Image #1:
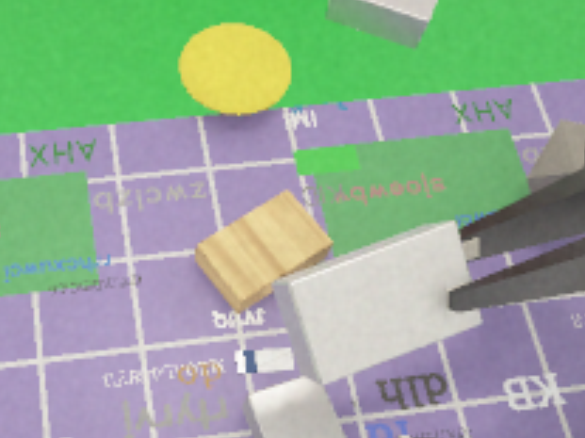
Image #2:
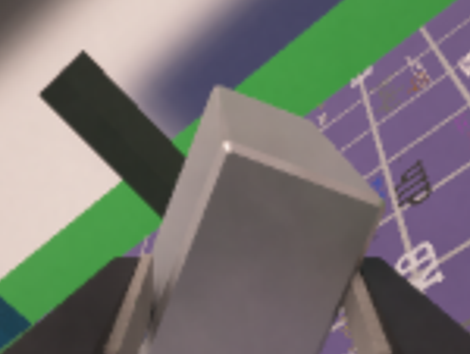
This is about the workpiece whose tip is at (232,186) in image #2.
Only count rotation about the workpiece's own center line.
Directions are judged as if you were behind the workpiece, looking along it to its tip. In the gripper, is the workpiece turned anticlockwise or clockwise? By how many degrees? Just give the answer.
22 degrees clockwise
